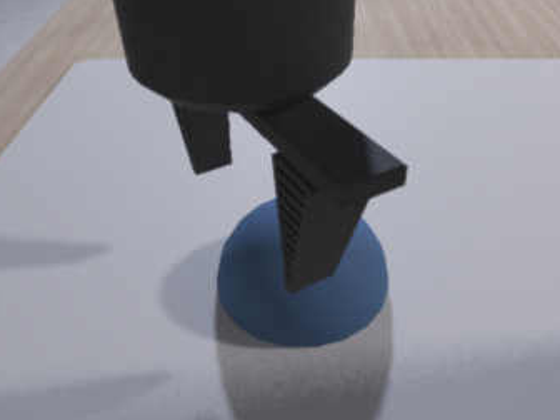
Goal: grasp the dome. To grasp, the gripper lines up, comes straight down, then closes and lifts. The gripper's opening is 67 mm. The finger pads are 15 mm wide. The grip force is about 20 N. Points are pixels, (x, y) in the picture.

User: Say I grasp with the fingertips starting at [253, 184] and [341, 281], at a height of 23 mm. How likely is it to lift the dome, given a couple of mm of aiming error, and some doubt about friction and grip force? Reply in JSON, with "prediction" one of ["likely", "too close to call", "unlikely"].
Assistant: {"prediction": "unlikely"}
